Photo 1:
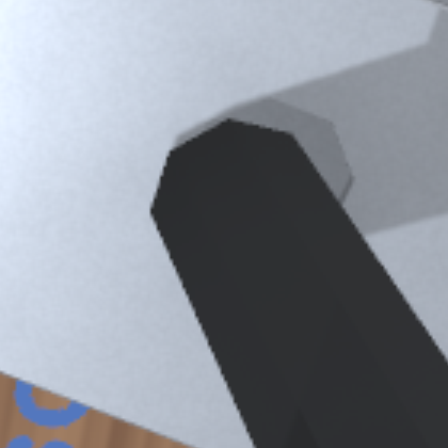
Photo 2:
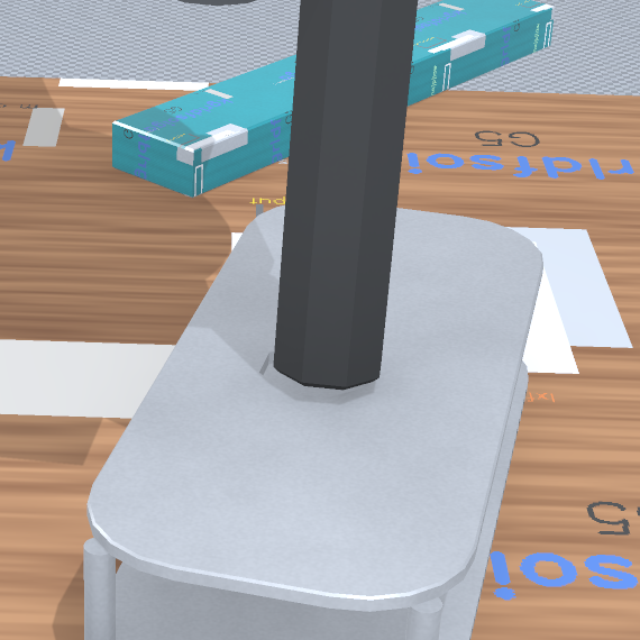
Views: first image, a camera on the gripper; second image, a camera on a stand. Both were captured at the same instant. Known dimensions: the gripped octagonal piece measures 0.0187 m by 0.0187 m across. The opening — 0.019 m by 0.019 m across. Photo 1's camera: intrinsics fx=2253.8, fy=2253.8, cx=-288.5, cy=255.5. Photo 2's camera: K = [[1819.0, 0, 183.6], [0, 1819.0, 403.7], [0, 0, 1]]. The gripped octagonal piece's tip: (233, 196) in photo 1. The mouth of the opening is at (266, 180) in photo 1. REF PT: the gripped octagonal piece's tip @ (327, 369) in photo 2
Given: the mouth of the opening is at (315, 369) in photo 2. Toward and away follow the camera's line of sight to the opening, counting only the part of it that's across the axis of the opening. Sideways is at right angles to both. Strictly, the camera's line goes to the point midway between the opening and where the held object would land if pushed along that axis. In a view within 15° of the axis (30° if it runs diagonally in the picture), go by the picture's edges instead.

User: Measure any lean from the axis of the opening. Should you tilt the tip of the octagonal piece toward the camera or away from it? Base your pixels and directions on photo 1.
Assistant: away
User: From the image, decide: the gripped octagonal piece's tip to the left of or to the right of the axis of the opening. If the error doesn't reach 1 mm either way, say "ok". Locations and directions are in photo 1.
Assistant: left
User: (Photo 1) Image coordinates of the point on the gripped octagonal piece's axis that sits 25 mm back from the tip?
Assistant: (276, 272)
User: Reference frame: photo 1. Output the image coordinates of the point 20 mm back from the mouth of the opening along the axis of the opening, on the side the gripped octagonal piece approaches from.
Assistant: (285, 232)
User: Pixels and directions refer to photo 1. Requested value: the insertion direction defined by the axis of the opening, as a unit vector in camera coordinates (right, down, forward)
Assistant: [0.12, -0.32, 0.94]
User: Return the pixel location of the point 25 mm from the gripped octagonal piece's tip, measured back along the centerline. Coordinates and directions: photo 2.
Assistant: (338, 236)
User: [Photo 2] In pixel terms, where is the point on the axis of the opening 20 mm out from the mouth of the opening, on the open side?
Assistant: (322, 269)
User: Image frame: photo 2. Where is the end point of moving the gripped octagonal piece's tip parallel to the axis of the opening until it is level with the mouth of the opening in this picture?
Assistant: (326, 380)
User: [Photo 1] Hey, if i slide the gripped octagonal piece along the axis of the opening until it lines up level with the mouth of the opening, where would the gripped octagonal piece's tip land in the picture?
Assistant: (231, 190)
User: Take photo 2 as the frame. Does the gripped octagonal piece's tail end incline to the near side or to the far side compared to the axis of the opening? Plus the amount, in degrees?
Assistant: 5° to the far side
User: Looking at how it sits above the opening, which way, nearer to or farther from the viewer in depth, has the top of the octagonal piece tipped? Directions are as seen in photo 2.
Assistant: Away from the viewer
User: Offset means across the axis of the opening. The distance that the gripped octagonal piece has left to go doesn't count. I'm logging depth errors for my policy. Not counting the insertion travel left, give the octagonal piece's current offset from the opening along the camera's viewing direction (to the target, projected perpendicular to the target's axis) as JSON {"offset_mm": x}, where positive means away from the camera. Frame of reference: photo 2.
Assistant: {"offset_mm": -3.6}
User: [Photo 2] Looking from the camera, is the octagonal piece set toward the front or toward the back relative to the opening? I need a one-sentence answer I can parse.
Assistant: It is set toward the front.
